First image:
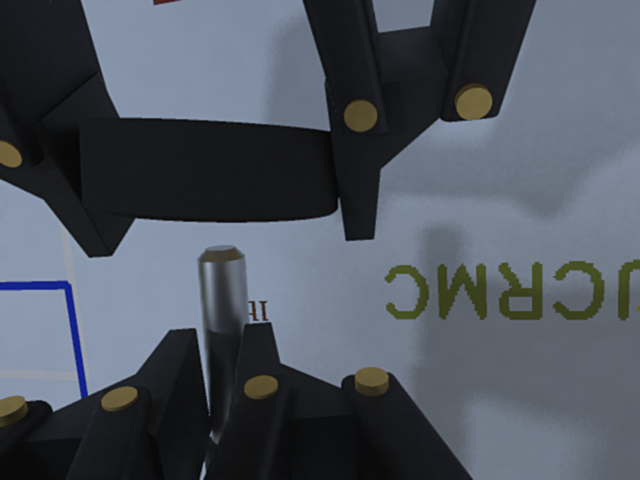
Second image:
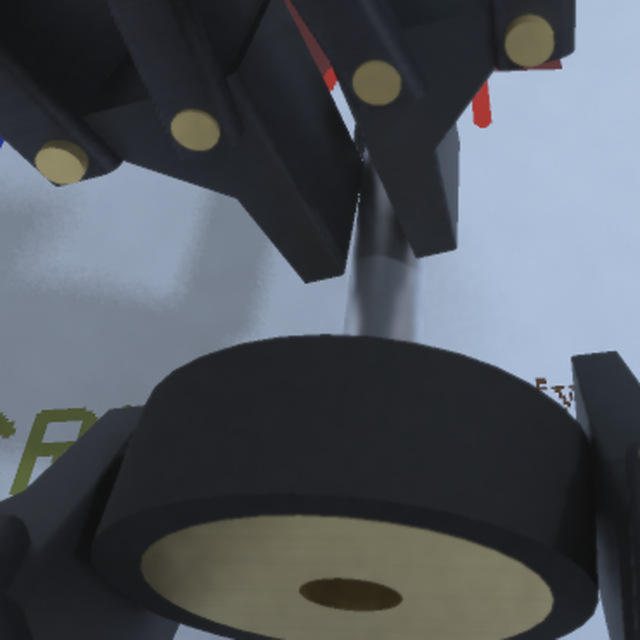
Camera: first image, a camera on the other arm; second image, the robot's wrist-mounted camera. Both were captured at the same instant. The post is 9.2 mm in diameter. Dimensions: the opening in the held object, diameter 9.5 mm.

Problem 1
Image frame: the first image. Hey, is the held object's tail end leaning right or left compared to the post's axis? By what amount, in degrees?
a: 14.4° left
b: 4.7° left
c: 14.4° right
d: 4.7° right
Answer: d
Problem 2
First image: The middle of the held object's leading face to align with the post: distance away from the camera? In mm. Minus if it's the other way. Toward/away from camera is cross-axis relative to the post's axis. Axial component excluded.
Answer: 0
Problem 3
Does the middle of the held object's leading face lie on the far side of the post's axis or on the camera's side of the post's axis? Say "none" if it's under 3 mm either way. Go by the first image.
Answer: none
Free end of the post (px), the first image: (220, 247)
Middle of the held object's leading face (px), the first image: (217, 206)
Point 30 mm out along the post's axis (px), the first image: (207, 83)
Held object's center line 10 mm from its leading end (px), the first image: (217, 152)
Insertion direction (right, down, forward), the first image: [0.04, 0.98, 0.17]
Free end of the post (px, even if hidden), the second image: (379, 387)
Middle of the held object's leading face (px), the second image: (373, 452)
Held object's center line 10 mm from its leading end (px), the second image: (358, 550)
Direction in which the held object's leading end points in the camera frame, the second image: [0.04, -0.75, 0.66]
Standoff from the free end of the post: 8 mm
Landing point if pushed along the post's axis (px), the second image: (378, 387)
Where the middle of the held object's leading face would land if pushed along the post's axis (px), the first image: (220, 247)
